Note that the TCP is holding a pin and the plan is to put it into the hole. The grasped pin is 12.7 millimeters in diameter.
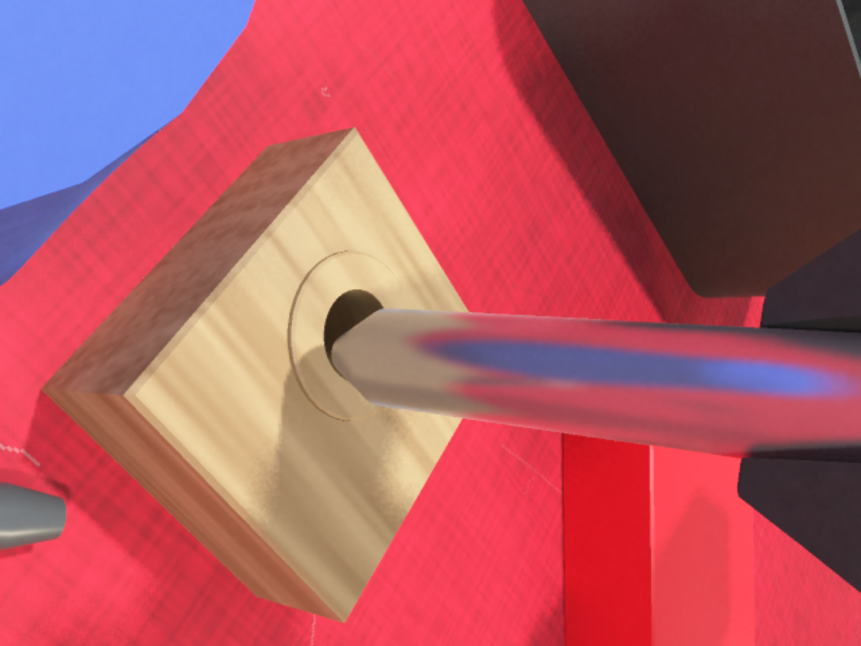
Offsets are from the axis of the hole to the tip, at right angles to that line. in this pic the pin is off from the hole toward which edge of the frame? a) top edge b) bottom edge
b

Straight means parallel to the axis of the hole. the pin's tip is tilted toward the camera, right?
yes

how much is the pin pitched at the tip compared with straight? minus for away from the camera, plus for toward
+2°

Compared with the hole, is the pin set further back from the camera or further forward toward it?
Further forward

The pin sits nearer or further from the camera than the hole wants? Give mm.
Nearer, 5.5 mm.

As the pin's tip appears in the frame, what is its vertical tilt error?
Tip tilted up
